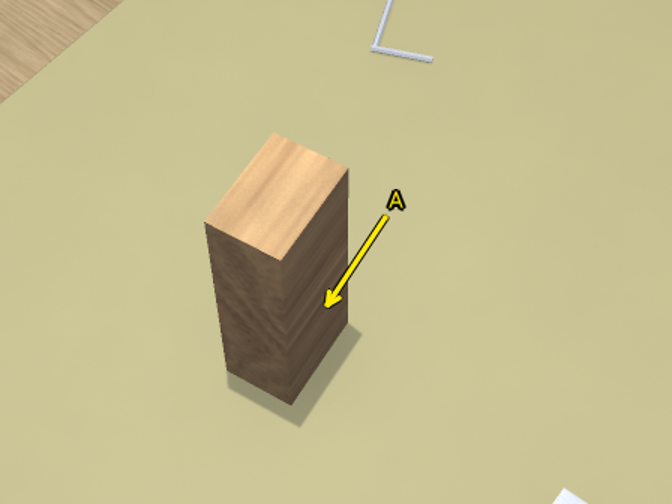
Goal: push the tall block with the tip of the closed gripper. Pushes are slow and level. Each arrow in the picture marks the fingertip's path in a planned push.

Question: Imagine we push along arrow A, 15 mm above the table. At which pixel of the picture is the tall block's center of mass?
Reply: [282, 277]

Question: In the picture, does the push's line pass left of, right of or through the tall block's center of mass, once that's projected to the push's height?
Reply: Right of it

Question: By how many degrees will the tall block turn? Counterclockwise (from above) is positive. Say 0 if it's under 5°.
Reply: -8
